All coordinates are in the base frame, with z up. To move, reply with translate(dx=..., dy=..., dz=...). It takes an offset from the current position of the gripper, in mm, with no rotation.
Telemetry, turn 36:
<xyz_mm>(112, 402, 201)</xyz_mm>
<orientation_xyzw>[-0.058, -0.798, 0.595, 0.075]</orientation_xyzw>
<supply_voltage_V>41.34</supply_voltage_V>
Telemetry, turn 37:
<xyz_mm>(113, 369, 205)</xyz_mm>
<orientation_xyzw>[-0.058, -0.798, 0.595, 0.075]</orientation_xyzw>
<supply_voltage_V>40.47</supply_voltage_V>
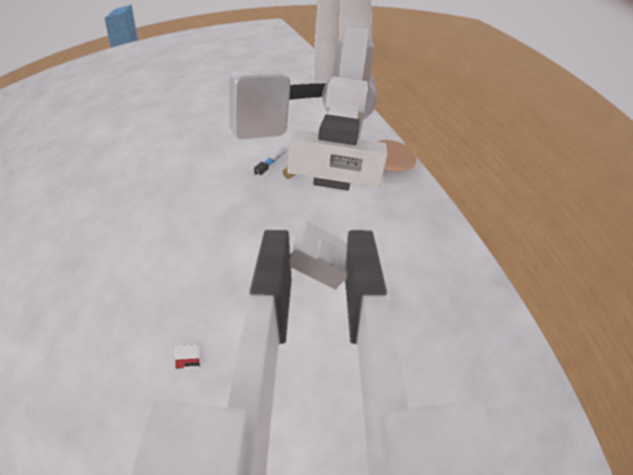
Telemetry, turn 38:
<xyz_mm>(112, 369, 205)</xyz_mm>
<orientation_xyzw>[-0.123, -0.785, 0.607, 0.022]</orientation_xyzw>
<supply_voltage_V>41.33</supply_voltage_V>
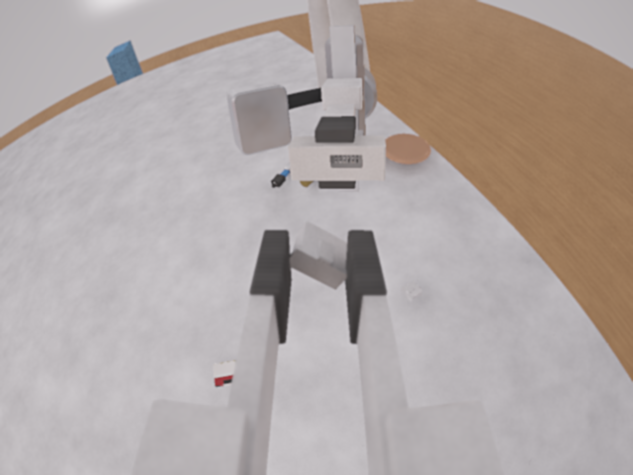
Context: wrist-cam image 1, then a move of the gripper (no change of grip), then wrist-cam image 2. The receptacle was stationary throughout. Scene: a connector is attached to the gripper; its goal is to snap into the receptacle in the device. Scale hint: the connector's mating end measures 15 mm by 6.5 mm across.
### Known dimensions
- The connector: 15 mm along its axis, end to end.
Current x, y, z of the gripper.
(112, 369, 205)
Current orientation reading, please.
[-0.123, -0.785, 0.607, 0.022]
